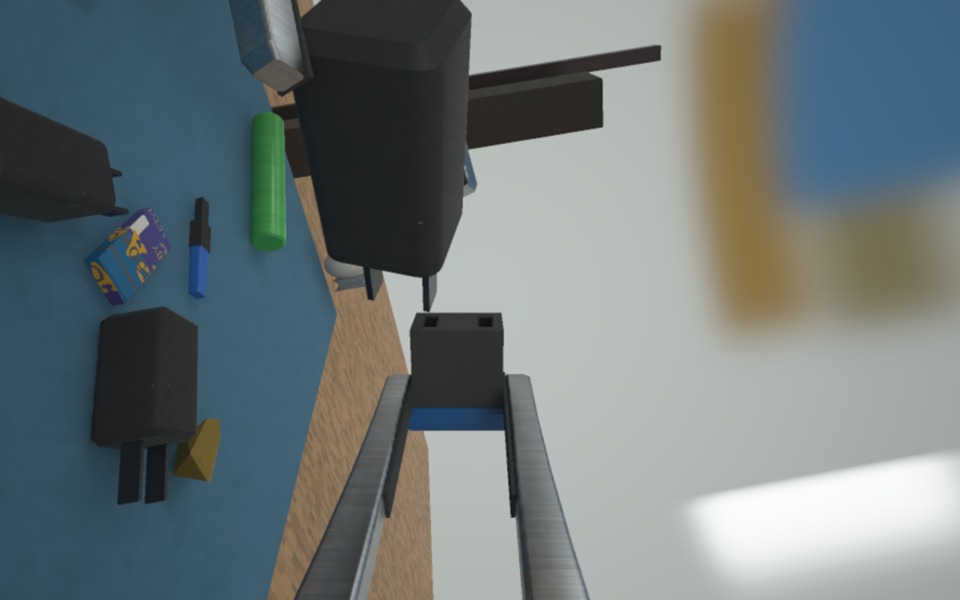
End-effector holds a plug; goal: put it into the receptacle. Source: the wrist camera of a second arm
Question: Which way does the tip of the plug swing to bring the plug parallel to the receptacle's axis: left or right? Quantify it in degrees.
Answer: Right, 1°
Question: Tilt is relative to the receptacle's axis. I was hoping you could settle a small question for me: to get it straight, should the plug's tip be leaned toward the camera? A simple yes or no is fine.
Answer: Yes
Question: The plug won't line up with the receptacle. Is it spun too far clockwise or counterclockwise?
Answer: It's spun 11° too far clockwise.
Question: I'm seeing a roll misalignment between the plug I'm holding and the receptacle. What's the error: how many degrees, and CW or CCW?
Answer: 11° CW
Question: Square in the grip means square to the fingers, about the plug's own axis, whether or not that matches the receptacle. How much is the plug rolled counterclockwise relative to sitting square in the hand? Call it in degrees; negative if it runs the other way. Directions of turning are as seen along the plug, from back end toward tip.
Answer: 30
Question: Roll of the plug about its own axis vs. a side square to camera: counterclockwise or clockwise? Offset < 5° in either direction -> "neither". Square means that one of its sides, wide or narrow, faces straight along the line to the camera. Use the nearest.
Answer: Clockwise
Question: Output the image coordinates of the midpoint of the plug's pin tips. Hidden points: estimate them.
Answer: [402, 296]
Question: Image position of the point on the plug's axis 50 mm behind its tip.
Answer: [387, 80]
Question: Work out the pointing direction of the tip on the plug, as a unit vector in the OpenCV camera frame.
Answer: [-0.06, 0.66, 0.75]
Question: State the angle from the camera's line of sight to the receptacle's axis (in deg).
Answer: 71°
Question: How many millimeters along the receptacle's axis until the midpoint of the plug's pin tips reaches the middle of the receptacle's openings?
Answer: 6.3 mm
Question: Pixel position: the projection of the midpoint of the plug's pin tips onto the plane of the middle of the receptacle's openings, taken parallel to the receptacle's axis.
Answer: [403, 323]
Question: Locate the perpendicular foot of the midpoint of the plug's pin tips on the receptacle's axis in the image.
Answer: [457, 294]
